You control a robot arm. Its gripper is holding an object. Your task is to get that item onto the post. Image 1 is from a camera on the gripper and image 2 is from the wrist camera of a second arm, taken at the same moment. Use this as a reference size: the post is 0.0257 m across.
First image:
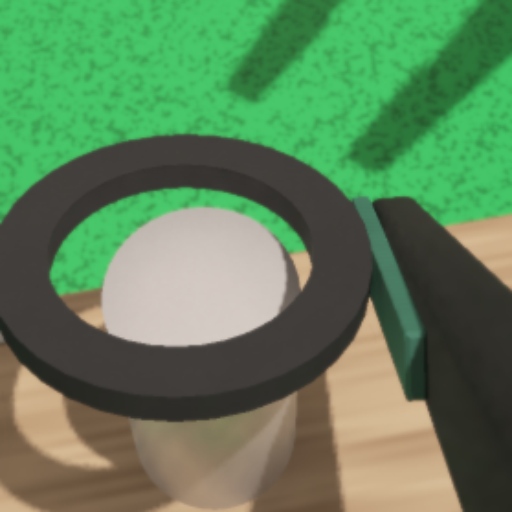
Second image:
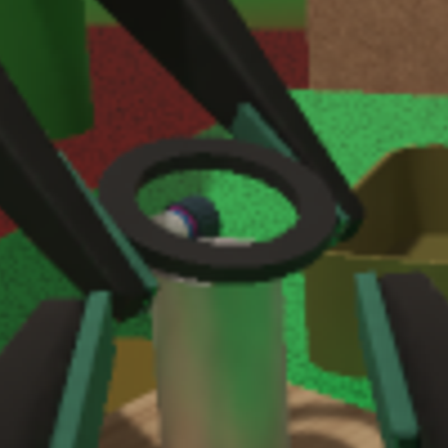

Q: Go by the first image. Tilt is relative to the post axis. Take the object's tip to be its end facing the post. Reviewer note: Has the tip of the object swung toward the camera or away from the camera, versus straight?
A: The tip has swung 17.9° toward the camera.
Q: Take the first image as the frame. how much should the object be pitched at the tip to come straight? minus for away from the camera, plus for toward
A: -17.9°
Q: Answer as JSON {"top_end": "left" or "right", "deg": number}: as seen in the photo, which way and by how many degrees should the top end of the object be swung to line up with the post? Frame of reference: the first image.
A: {"top_end": "left", "deg": 3.6}
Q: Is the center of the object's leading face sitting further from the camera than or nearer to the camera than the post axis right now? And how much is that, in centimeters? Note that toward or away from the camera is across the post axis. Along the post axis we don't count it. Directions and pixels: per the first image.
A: 0.1 cm nearer
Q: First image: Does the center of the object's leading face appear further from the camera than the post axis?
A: no
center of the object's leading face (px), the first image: x=181, y=270
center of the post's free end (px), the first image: x=201, y=292
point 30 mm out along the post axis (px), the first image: x=187, y=159
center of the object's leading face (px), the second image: x=215, y=213
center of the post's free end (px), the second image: x=214, y=260
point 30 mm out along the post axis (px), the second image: x=205, y=107
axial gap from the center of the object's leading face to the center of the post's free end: 0.8 cm
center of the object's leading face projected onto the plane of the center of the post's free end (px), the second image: x=218, y=255
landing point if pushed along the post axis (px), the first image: x=185, y=303
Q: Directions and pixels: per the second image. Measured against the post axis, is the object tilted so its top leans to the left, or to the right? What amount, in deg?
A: 9.1° right
